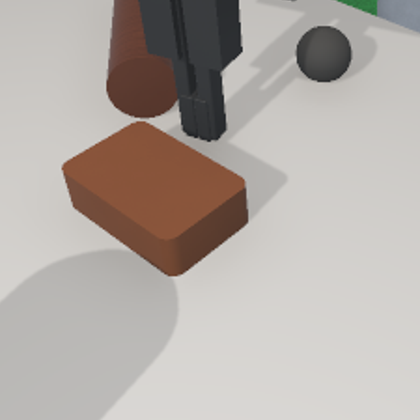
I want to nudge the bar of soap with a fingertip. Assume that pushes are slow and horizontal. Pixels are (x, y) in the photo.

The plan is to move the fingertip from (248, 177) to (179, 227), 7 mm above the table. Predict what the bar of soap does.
It slides, and turns clockwise by about 35° (seen from above).

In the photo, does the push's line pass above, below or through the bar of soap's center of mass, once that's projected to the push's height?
Below it

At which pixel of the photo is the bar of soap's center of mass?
(155, 193)

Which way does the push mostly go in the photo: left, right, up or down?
left
